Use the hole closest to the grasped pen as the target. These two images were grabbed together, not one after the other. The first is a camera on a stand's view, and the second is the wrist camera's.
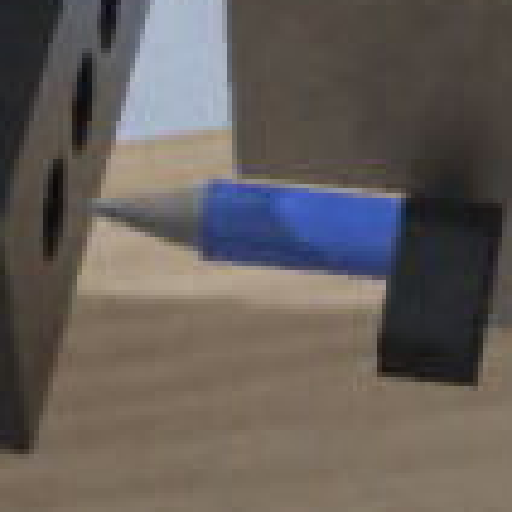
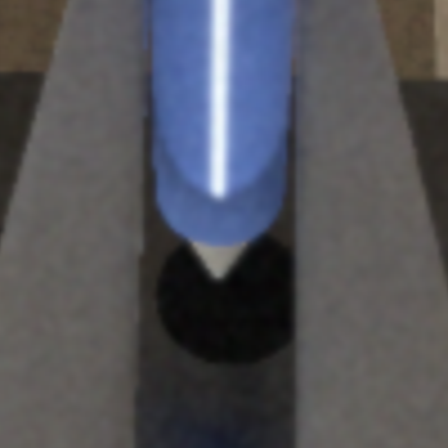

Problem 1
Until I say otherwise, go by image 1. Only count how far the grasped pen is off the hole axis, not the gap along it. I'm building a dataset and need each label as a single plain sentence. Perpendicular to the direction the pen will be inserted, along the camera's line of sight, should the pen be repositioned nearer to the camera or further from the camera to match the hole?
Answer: It should be repositioned nearer to the camera.
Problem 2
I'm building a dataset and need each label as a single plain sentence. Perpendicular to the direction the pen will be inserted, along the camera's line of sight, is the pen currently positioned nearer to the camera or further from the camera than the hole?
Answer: It is positioned further from the camera.
